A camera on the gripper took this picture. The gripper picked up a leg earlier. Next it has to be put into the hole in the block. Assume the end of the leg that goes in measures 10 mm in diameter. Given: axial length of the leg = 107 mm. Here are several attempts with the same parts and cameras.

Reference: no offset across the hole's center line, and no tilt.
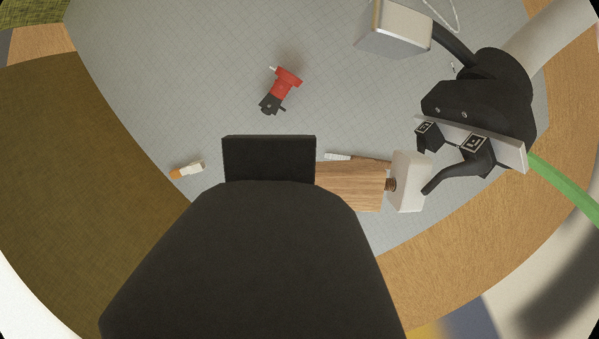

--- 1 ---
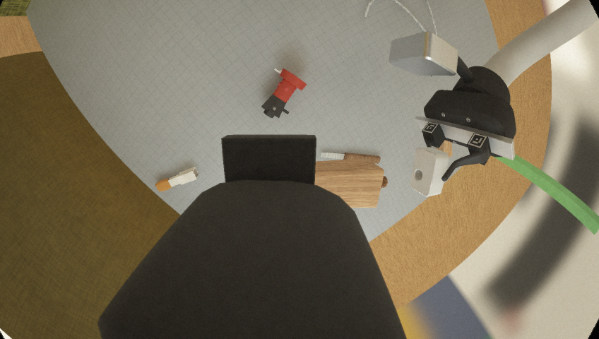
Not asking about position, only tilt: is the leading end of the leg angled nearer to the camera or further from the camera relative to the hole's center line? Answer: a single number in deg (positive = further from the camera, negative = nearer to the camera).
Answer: -1

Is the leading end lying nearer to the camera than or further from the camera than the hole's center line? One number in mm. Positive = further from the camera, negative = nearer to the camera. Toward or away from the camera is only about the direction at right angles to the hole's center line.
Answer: -4.4

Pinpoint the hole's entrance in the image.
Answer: [418, 175]

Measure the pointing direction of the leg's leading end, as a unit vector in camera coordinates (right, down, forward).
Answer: [0.98, 0.00, 0.19]

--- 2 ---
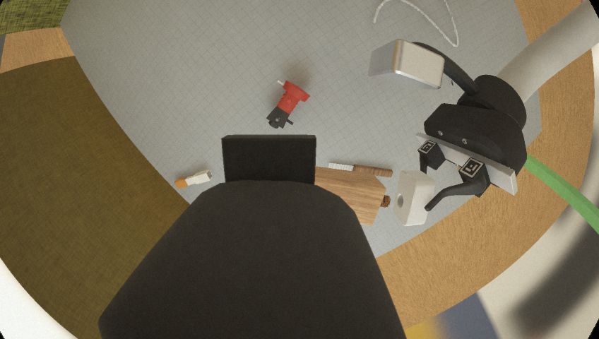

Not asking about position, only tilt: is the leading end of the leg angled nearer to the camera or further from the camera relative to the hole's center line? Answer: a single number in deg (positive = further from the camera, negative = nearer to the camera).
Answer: 4

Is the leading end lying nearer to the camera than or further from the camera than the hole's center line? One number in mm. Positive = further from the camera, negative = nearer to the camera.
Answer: -12.0

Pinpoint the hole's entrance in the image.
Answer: [399, 200]

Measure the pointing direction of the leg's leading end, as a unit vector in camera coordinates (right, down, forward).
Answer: [0.98, 0.20, 0.06]

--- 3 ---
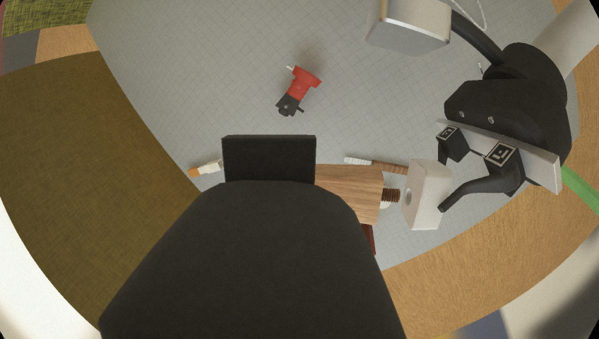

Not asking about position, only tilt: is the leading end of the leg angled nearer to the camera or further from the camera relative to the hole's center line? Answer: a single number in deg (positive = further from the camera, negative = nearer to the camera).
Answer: -8

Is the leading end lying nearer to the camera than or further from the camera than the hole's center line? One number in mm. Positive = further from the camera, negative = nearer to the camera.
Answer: -1.9

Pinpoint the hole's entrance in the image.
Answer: [408, 197]

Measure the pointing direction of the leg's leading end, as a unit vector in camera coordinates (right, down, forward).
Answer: [0.95, 0.09, -0.28]

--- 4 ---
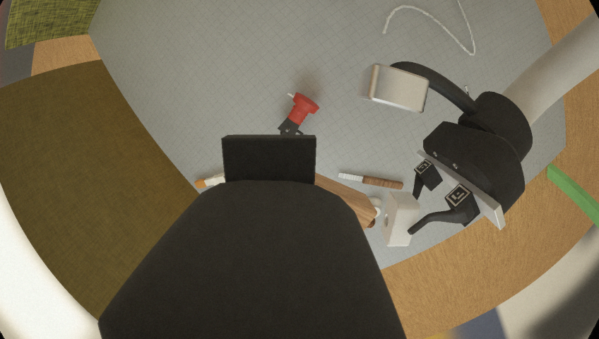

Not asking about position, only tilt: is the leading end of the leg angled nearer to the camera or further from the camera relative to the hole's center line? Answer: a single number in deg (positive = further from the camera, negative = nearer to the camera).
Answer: 24

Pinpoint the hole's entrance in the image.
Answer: [386, 220]

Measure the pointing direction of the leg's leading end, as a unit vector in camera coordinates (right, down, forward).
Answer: [0.87, 0.45, 0.20]

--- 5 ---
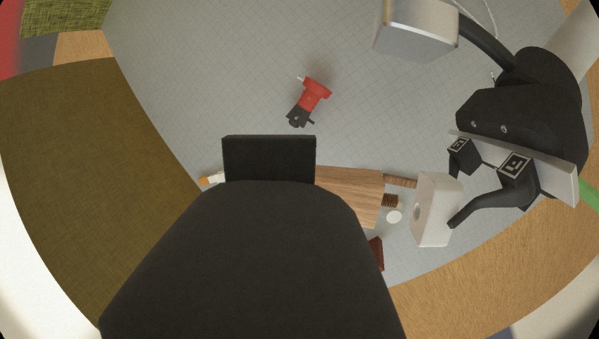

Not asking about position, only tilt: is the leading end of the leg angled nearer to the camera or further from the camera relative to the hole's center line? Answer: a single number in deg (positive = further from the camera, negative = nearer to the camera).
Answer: -1

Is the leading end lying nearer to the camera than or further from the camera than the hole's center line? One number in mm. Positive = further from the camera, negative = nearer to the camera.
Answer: 10.8

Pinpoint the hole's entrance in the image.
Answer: [416, 212]

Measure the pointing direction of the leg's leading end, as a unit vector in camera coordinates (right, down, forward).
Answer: [0.96, 0.15, -0.23]
